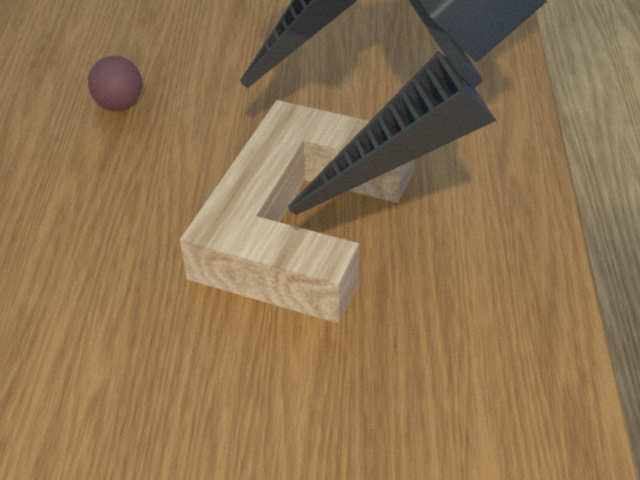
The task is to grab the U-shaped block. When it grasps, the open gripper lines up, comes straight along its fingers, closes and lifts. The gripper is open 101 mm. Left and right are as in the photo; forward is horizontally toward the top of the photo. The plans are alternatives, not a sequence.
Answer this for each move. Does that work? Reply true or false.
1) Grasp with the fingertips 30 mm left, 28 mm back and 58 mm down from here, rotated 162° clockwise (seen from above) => false
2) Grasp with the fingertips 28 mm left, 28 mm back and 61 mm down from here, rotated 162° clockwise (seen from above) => false
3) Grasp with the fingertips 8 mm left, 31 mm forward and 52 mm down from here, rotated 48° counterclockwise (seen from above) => true
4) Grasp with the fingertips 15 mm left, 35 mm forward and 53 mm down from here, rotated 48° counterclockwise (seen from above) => true
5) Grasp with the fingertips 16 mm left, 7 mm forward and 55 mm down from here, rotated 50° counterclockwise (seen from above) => true
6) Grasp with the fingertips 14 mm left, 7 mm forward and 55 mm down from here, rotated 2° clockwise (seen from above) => false
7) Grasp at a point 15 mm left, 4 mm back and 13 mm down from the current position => false
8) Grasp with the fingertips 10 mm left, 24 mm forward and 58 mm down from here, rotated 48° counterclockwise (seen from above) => true
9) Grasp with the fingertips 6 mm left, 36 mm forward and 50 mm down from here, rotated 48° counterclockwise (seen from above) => true
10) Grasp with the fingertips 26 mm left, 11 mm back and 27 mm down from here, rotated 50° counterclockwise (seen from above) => false
